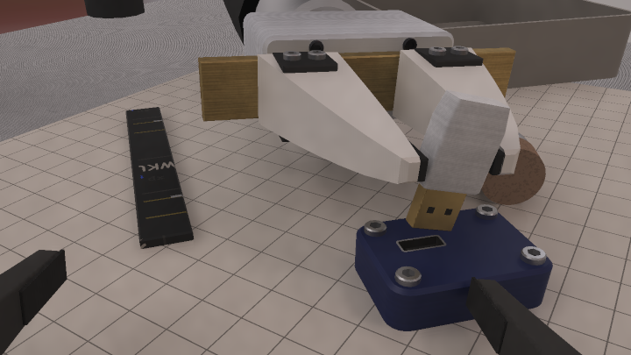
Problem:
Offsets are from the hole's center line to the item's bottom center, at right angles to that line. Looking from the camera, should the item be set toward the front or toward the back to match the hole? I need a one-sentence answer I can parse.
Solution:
It should be set toward the back.
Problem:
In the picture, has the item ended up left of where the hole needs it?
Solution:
No
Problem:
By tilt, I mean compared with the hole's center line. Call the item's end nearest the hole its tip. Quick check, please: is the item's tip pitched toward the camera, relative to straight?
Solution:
Yes
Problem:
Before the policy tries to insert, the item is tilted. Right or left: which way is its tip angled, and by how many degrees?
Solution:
Left, 12 degrees
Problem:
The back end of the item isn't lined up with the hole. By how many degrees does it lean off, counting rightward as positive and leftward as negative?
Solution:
+12°
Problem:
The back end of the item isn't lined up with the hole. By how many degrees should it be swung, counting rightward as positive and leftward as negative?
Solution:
-12°
